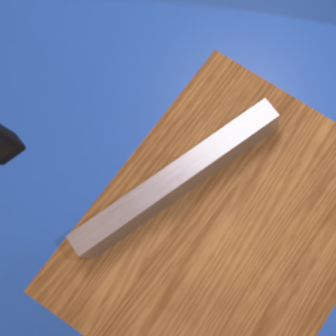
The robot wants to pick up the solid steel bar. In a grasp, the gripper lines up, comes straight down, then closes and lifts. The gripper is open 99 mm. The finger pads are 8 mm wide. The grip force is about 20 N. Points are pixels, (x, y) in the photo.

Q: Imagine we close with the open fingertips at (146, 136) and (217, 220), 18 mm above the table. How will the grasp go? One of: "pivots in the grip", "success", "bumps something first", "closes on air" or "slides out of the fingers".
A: success
